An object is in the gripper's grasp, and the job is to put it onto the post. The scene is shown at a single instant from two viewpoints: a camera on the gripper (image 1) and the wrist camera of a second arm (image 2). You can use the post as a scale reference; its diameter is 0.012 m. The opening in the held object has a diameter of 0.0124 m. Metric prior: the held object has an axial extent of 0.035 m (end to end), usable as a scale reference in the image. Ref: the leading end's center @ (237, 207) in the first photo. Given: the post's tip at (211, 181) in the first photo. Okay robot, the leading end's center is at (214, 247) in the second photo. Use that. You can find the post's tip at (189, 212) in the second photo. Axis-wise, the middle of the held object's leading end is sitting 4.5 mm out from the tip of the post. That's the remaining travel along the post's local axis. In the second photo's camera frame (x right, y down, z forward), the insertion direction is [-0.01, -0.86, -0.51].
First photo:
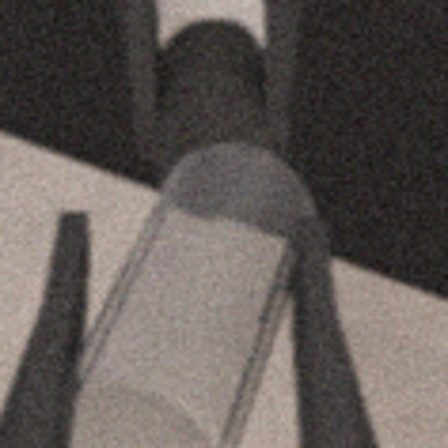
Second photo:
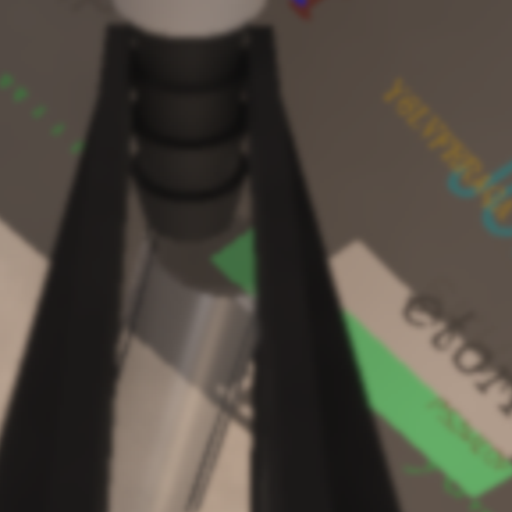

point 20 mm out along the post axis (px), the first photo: (209, 304)
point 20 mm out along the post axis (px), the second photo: (189, 359)
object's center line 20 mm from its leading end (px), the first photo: (186, 333)
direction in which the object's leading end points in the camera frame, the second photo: [0.22, -0.84, -0.49]
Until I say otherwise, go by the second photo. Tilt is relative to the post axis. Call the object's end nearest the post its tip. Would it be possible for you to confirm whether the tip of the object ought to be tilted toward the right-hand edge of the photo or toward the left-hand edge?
It ought to be tilted toward the left-hand edge.
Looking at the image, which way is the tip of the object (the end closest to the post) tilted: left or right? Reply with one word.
right
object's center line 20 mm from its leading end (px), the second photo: (171, 387)
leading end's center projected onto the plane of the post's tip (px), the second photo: (214, 212)
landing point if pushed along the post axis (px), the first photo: (237, 181)
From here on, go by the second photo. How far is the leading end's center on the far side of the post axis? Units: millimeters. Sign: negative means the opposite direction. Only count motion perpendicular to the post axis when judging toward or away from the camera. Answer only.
0.1
